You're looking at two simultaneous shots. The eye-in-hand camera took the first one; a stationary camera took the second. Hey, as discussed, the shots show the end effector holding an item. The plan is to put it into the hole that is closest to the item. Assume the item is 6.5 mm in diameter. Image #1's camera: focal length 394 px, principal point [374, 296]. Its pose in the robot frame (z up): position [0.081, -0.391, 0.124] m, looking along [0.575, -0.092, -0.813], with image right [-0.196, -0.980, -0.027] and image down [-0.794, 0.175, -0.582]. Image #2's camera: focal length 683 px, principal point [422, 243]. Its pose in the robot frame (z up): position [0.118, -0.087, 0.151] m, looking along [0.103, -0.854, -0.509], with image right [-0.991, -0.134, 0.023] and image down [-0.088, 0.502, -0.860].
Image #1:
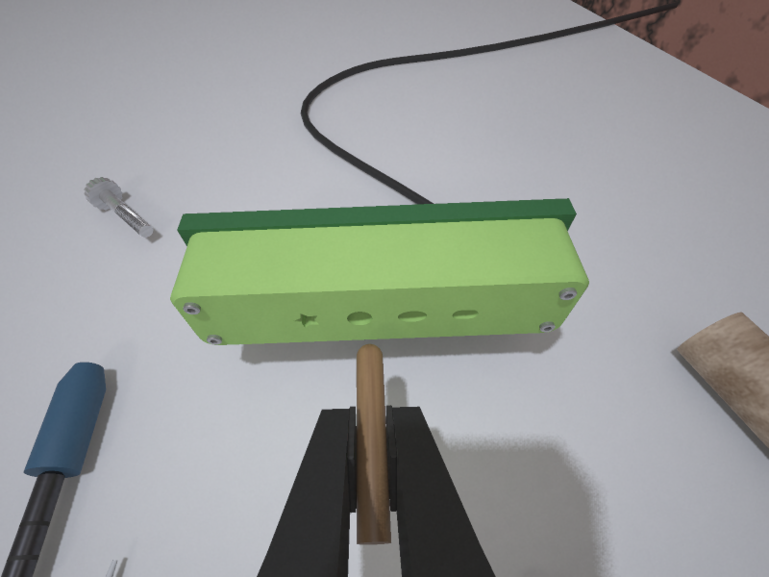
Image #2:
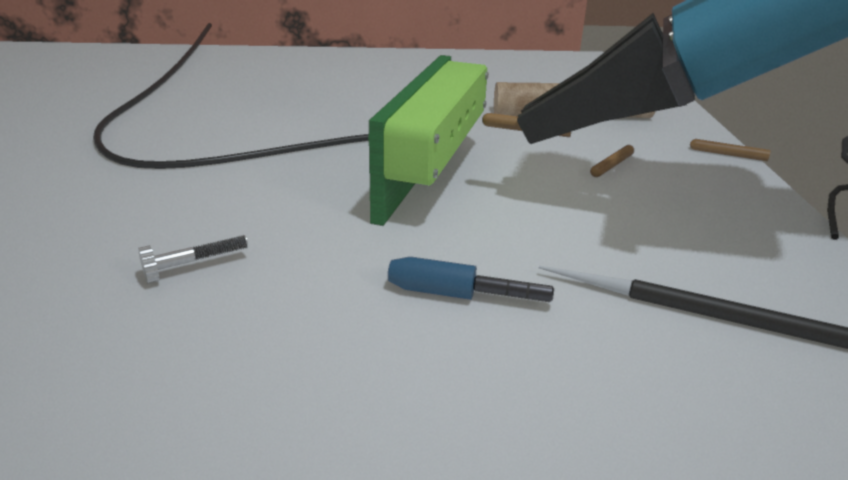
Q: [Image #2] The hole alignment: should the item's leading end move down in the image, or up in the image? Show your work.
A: Leading end at [482, 119], hole at [459, 124]
Gap along the axis ≈ 10.1 mm
Pushed straight in, it lands at [461, 116]
Its miss has a component of 8.1 px up in the image
Scale that way ≈ 2.13 px/mm
Offset = 8.1 / 2.13 = 3.8 mm
Answer: Down

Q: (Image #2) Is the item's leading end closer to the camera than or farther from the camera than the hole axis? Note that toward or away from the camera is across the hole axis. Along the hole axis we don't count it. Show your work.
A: Image #2: leading end at [482, 119], hole at [459, 124]
Image #1: leading end at [369, 345], hole at [359, 318]
Let g be the gap along the axis, d the offset away from image #2's camera, and s the offset downward in image #2
s ≈ -3.8 mm
In image #2 it looks 10.1 mm out along the axis: 0.98 g + 0.22 d = 10.1
In image #1 it looks 2.3 mm across the axis (right is positive): 0.95 d - 0.31 s = 2.3
Solving: g = 10.0 mm, d = 1.2 mm
Answer: Farther
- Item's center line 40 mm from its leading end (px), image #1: [373, 531]
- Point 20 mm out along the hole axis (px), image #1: [360, 388]
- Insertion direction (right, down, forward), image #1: [-0.03, -0.81, 0.58]
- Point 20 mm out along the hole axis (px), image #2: [500, 129]
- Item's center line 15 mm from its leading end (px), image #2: [513, 123]
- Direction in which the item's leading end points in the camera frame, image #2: [-0.95, -0.17, 0.25]
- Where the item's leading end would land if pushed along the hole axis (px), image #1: [368, 311]

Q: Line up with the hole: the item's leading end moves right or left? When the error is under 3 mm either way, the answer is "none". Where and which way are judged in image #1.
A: none
